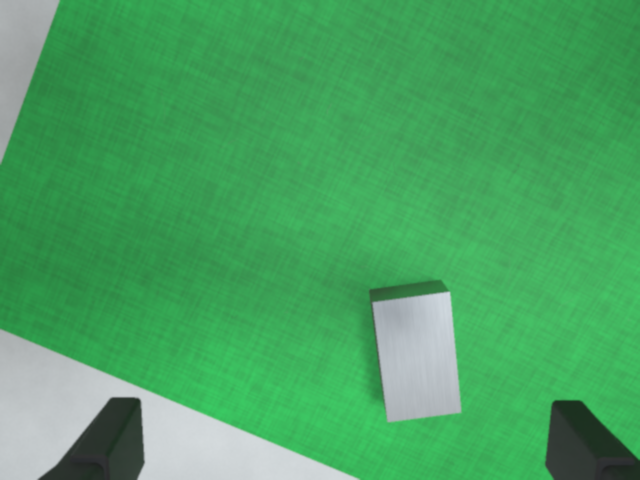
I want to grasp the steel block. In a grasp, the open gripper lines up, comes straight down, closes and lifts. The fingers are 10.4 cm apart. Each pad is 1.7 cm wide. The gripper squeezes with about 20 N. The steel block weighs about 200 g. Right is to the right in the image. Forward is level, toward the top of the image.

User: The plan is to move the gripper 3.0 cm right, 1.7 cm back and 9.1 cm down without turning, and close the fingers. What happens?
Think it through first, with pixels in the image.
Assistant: Open fingertips: [280, 348] and [533, 350]
Their height above the table: 0.8 cm
Way in: clear.
The fingers overlap it by 0.8 cm from their tips.
Width at the pads: 3.2 cm
Once gripped, the pads press on it about 5° from head-on.
Weight: about 200 g
Center of mass: [414, 350], 0.0 cm horizontally from the middle of where it's gripped
The pads can hold that.
Answer: It's held firmly, and lifts cleanly.

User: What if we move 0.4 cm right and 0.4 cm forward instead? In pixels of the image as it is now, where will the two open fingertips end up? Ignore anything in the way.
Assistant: [159, 418] and [565, 420]
